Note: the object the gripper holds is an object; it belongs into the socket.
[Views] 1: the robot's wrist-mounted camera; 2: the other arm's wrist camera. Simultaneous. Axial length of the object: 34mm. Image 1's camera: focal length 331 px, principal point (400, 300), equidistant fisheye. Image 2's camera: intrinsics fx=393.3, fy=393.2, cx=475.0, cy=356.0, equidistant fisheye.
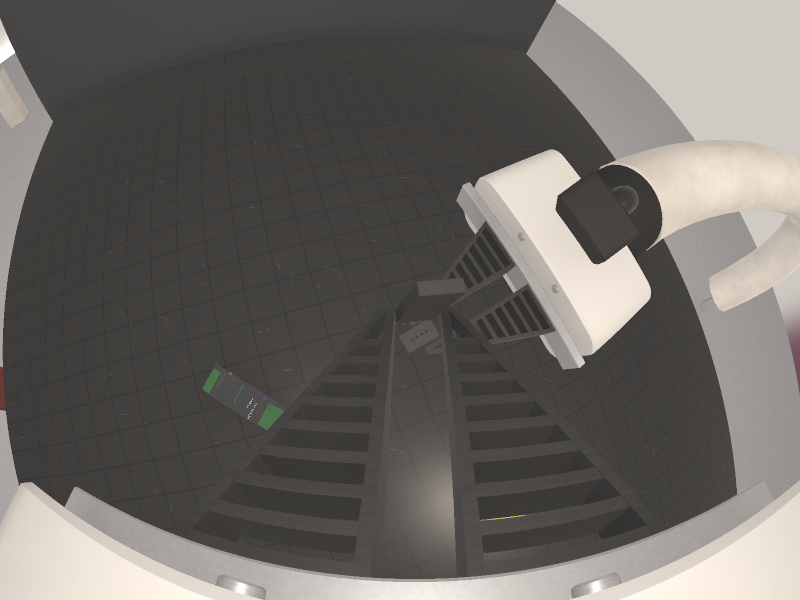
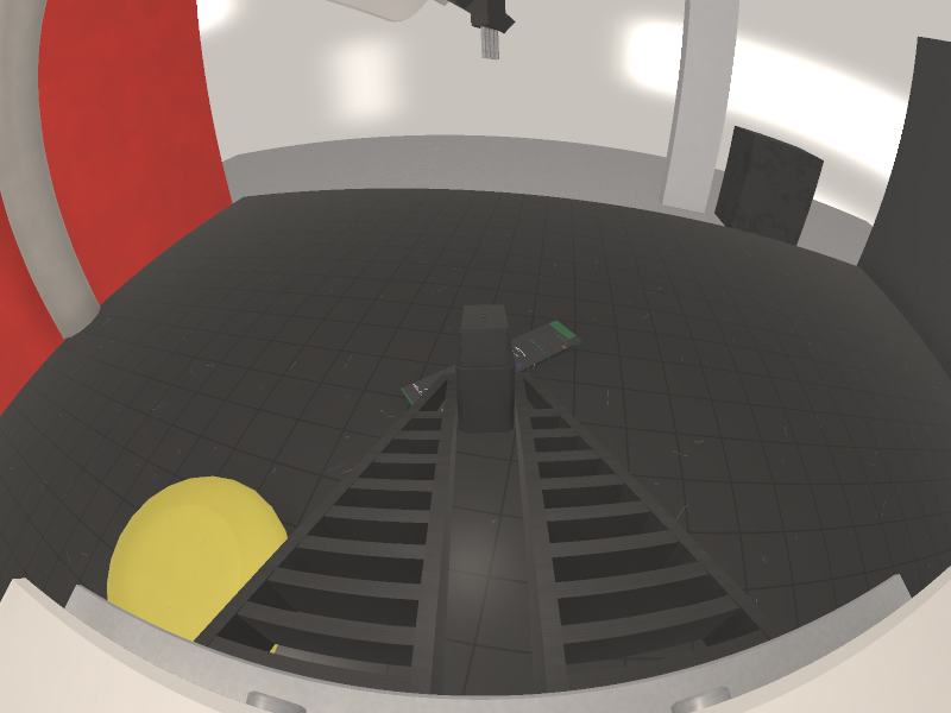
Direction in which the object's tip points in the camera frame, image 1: [-0.20, 0.29, 0.94]
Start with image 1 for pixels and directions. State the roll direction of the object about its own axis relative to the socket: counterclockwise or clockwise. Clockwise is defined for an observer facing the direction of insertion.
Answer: Clockwise
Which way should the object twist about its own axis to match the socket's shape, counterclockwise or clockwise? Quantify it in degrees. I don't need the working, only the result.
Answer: Counterclockwise, 22°
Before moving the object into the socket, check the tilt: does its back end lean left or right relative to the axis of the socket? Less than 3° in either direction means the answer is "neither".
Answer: Right
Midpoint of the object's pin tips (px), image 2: (491, 58)
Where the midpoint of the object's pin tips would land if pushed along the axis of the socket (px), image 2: (496, 312)
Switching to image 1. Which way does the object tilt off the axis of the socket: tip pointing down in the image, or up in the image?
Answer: Down
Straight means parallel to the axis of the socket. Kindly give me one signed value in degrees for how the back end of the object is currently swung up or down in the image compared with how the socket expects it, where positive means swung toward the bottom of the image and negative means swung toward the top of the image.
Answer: -8°
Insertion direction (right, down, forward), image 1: [0.06, 0.17, 0.98]
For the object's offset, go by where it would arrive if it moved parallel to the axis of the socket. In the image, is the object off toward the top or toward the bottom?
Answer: Top
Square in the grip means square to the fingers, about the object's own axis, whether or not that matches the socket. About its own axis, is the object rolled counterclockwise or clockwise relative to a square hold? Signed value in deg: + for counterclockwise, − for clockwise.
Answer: 9
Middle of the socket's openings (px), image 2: (484, 315)
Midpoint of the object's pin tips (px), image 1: (408, 321)
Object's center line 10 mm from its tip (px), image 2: (489, 15)
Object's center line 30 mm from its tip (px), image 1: (437, 291)
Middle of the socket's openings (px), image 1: (419, 335)
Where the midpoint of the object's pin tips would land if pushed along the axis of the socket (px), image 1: (411, 333)
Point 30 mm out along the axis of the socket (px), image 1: (419, 331)
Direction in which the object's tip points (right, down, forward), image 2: [0.04, 0.76, 0.64]
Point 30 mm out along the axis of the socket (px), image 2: (481, 176)
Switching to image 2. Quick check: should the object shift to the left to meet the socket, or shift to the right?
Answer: It should shift to the left.
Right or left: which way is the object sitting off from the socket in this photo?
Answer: right
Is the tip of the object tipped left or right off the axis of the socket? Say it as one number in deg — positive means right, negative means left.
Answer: 1
